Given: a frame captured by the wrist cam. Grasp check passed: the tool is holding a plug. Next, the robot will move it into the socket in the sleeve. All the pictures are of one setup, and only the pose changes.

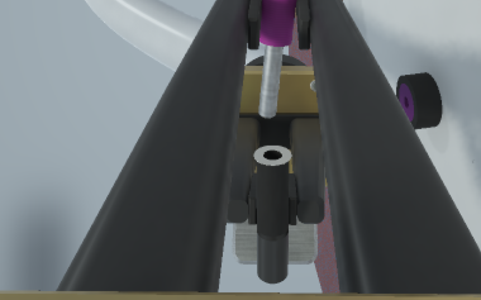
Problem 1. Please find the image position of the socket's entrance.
[272, 155]

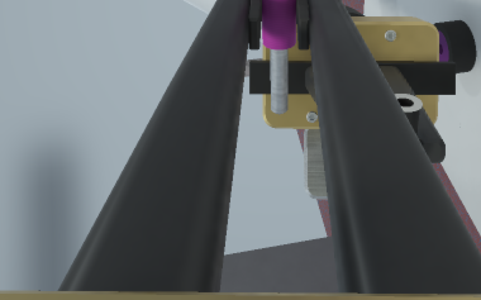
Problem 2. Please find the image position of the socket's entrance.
[404, 102]

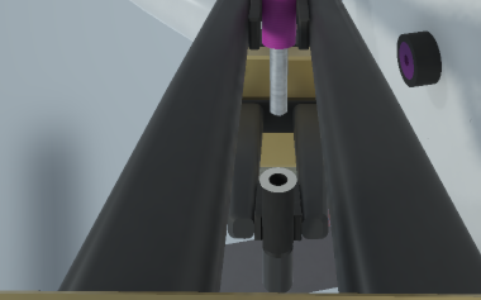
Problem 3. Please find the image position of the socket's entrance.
[278, 179]

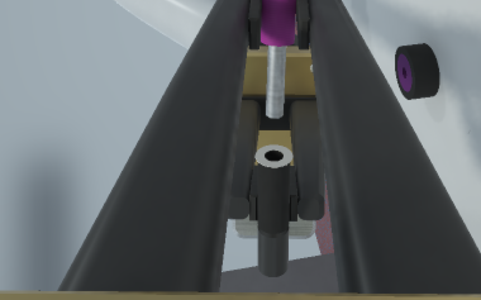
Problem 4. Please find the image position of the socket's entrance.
[274, 155]
